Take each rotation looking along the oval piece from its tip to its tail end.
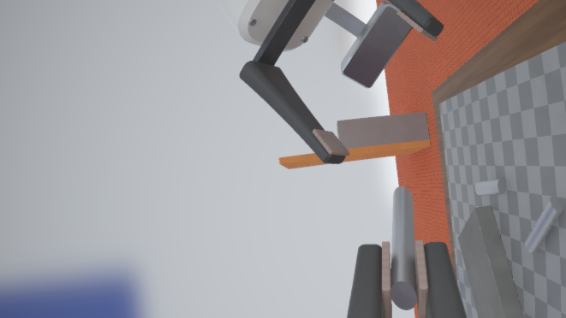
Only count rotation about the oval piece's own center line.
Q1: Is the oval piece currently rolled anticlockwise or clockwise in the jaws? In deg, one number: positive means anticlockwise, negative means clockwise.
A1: -12
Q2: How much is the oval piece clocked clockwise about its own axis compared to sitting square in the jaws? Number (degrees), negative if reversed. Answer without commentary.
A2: 12
